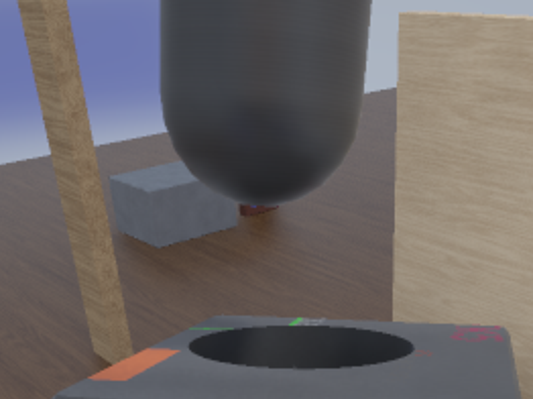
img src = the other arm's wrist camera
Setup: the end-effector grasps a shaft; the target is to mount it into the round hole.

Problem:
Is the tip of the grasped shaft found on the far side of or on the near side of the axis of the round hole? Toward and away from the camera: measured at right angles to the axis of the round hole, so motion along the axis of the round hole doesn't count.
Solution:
far side

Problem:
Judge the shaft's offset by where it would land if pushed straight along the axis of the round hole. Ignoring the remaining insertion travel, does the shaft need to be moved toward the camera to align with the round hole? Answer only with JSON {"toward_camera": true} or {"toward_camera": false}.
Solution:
{"toward_camera": true}

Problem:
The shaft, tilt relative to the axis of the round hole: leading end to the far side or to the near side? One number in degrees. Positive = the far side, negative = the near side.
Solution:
1
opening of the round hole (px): [301, 344]
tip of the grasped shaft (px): [257, 204]
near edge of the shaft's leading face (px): [256, 205]
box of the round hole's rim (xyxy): [188, 325, 414, 368]
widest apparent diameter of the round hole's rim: 226 px
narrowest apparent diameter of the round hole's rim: 44 px
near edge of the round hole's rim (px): [304, 369]
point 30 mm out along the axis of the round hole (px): [302, 103]
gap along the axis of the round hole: 18 mm
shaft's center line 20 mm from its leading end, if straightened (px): [254, 32]
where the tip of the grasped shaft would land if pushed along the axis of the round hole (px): [259, 340]
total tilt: 4°
